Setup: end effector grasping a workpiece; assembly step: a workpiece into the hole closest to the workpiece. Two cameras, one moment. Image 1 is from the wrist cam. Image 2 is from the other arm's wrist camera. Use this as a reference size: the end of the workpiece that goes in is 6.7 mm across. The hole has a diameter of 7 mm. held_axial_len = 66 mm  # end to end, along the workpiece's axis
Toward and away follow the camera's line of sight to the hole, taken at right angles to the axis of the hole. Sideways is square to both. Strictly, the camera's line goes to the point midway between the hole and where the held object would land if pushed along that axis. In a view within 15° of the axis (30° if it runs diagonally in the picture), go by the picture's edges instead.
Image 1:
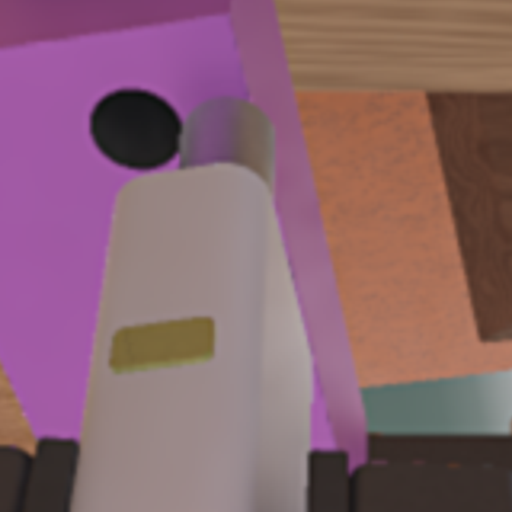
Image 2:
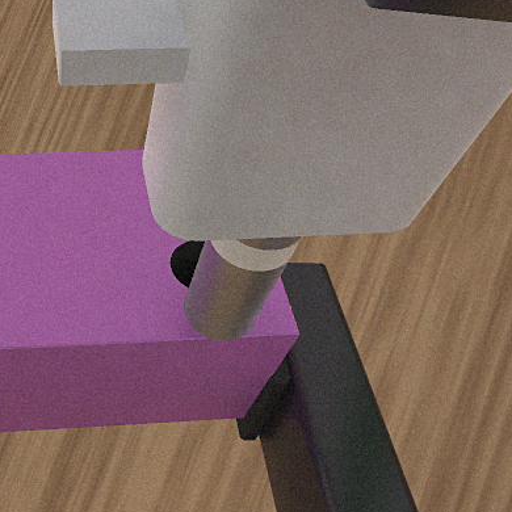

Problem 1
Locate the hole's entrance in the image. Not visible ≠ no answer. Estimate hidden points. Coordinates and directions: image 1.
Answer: x=136, y=130
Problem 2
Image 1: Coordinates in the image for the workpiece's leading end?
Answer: x=229, y=136
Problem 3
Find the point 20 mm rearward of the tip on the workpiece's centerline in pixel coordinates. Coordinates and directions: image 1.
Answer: x=215, y=321
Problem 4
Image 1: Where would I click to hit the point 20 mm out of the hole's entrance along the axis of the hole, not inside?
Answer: x=104, y=311
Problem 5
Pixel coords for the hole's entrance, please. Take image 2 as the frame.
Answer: x=203, y=265
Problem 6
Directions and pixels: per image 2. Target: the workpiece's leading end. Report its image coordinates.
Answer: x=218, y=311
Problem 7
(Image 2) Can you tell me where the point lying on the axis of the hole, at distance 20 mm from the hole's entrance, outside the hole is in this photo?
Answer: x=262, y=101
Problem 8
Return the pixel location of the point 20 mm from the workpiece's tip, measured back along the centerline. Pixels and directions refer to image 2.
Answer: x=290, y=149
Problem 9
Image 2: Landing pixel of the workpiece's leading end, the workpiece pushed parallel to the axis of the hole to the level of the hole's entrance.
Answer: x=214, y=321
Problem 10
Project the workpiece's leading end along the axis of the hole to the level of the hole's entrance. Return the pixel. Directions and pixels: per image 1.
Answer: x=230, y=121
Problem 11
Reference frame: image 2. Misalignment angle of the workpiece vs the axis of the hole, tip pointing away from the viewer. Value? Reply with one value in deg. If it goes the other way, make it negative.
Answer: 1
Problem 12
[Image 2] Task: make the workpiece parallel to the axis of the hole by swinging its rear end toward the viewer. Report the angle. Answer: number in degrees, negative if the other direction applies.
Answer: -1
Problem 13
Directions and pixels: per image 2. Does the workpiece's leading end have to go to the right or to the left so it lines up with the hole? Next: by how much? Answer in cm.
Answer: 0.30 cm left
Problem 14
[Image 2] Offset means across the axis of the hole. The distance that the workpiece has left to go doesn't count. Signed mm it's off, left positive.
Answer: -3.0 mm
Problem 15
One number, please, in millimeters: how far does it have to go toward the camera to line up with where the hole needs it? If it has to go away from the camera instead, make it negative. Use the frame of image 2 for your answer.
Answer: -6.3 mm
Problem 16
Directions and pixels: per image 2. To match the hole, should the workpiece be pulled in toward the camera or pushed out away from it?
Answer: Pushed out
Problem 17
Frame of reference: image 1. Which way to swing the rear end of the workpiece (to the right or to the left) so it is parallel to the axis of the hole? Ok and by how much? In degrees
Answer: 1° left
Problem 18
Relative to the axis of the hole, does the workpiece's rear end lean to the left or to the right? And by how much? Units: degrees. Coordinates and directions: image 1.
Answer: 1° right
